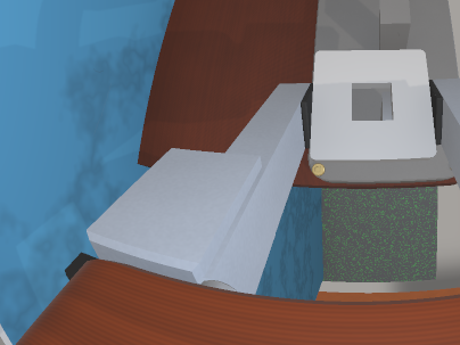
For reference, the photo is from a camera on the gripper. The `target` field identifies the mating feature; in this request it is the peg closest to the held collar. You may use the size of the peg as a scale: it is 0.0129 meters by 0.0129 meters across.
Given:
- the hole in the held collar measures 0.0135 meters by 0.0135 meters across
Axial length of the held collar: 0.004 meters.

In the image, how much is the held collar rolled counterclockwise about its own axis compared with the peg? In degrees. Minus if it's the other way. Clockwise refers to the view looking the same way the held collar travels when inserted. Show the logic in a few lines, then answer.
Across its leading end, its midline runs from (313, 106) to (428, 104)
Matched to the peg, that would run from (313, 105) to (428, 105)
So it's rolled about 1° counterclockwise
Answer: 1

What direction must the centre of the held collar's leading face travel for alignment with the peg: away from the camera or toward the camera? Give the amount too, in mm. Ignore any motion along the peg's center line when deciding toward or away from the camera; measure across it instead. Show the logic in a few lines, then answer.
Leading end at (371, 106), peg at (399, 107)
Gap along the axis ≈ 11.6 mm
Pushed straight on, it lands at (371, 115)
Its miss has a component of 10.4 px toward the camera
Scale that way ≈ 2.55 px/mm
Offset = 10.4 / 2.55 = 4.1 mm
Answer: away, 4.1 mm

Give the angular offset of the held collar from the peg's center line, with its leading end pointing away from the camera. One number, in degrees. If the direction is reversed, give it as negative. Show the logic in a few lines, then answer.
If it were straight, the held collar would be seen about 16° from end-on
It's seen about 22° from end-on
Its back end leans 22 - 16 = 6° away from the camera, so its leading end points toward the camera
Answer: -6

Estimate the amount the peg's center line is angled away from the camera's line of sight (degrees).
17 deg

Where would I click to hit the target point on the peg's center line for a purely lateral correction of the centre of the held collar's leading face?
(401, 98)
